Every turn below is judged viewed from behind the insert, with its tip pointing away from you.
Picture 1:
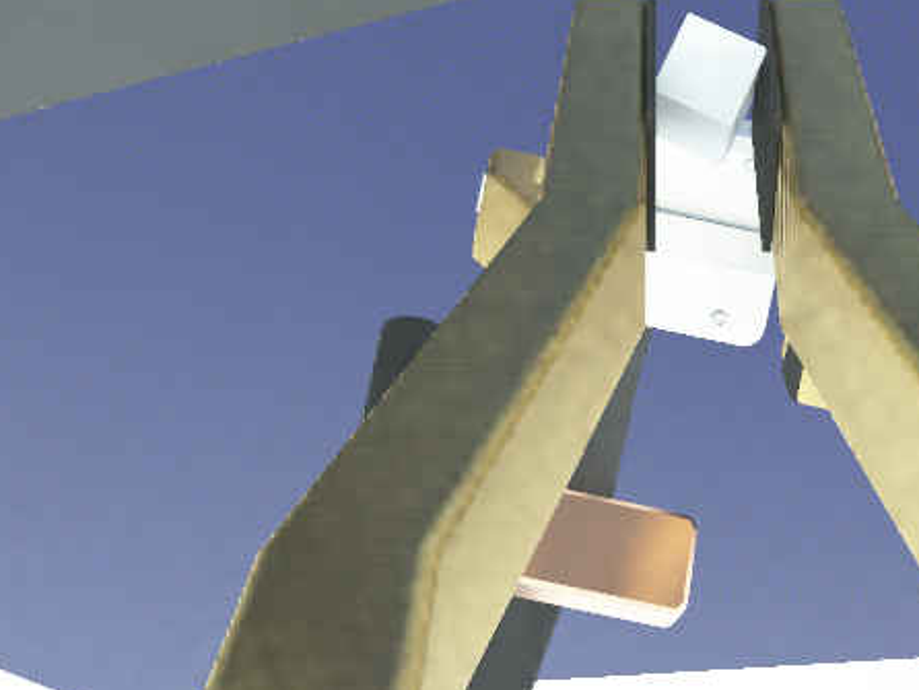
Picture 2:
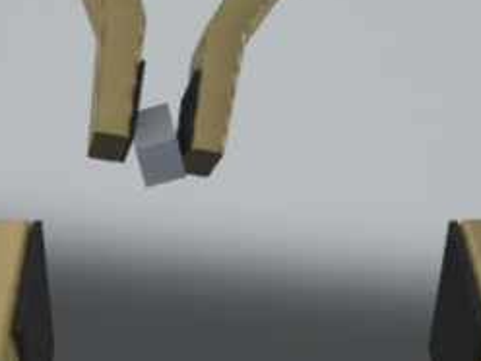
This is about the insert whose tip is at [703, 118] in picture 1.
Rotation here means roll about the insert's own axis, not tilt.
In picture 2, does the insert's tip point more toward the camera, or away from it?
toward

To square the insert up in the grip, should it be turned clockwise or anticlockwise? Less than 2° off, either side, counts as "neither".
anticlockwise
